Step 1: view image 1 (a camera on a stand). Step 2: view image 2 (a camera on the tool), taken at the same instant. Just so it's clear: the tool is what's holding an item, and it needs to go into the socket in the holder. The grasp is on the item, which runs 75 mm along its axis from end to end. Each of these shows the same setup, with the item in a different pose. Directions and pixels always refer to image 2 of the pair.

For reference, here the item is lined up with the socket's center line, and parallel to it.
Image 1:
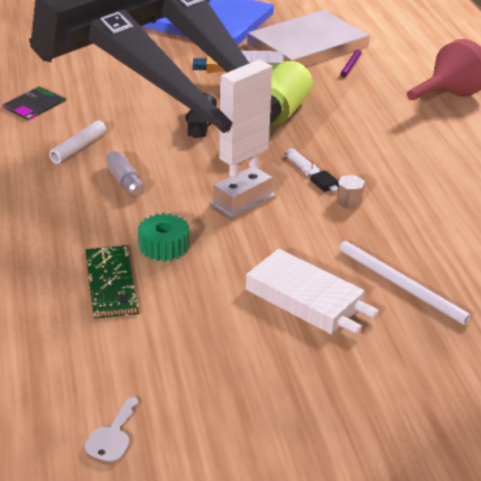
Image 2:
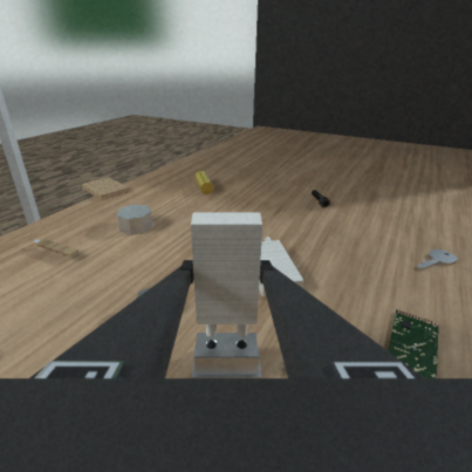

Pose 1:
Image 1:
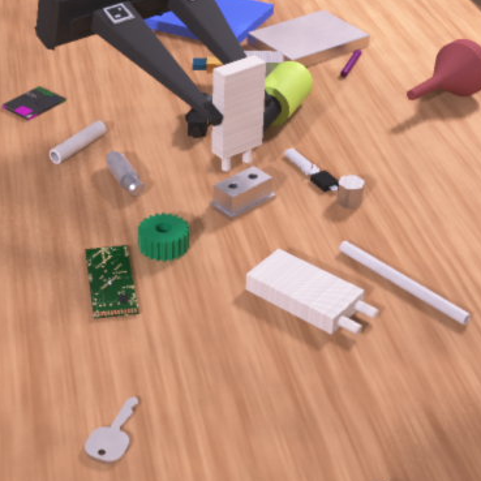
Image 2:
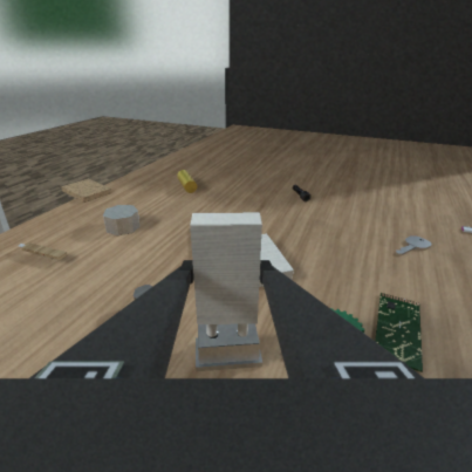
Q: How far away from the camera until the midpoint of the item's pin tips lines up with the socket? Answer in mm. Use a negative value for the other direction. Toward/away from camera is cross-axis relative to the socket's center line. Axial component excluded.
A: +8.1
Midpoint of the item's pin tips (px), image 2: x=227, y=333
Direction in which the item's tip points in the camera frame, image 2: [0.01, 0.88, 0.48]

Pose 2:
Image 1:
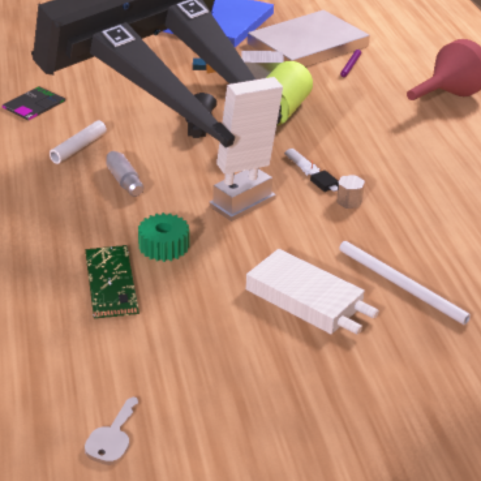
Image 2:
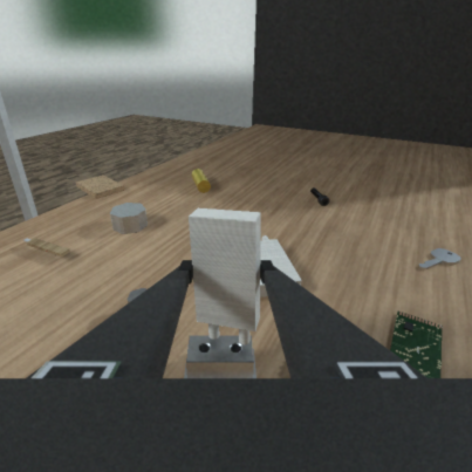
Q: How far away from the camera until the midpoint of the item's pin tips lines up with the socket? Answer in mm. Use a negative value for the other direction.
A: -2.7
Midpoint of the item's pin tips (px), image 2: x=229, y=339
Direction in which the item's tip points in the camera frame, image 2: [0.03, 0.93, 0.37]
